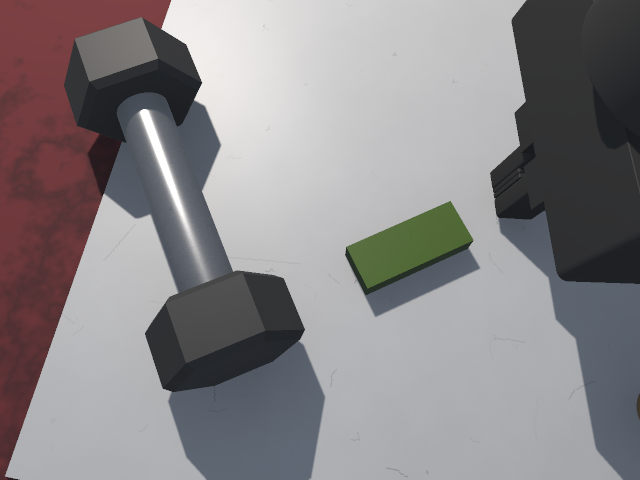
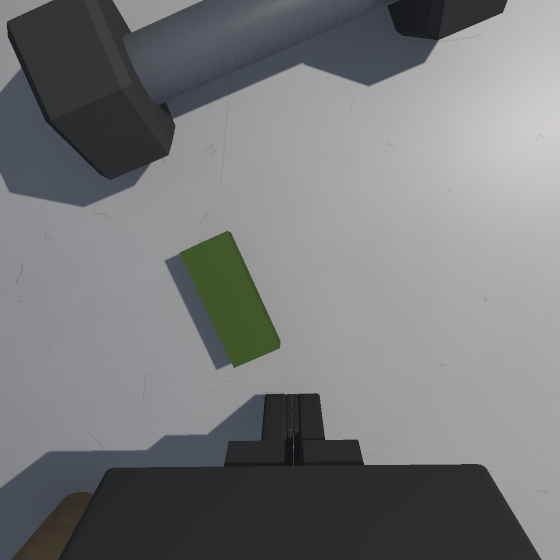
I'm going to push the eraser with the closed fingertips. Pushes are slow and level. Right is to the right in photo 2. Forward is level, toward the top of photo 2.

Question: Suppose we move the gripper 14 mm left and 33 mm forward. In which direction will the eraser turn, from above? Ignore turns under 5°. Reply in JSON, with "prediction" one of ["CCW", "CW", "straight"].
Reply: {"prediction": "straight"}

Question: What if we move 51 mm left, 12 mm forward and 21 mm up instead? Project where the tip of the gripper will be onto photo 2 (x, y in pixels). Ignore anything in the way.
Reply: [167, 405]
